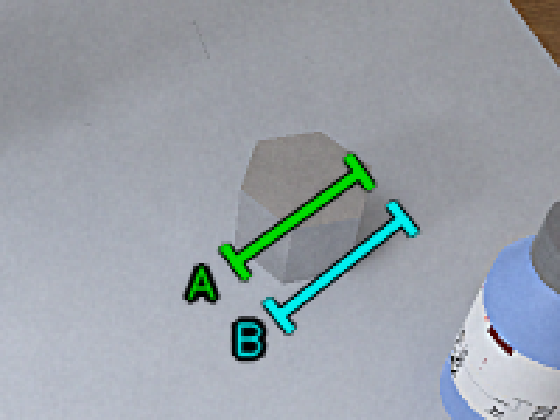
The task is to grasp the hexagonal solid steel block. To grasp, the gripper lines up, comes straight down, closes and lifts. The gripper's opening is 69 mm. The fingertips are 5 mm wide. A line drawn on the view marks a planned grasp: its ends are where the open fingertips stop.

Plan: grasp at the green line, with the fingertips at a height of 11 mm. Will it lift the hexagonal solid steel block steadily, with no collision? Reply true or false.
true
